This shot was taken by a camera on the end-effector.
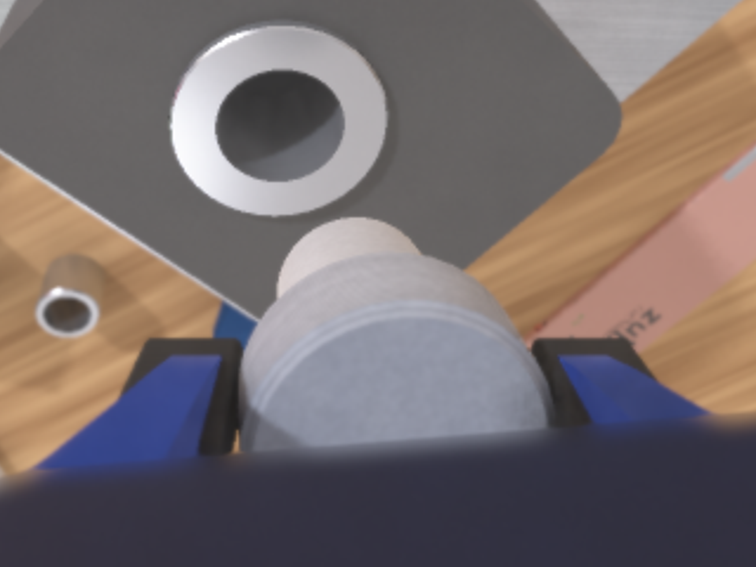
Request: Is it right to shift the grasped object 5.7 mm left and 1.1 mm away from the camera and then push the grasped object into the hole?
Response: Not yet. Tilt the grasped object's rear end 14° away from the camera, pivoting on its leading end. Then make that move, and push it straight in.
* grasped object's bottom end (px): x=352, y=288
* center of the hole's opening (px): x=280, y=127
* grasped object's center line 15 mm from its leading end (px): x=374, y=360
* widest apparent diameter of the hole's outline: 130 px
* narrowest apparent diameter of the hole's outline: 111 px
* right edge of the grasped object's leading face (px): x=426, y=274
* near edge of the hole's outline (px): x=270, y=70
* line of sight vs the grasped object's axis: 27°
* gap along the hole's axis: 39.0 mm
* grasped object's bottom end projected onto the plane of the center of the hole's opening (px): x=317, y=114
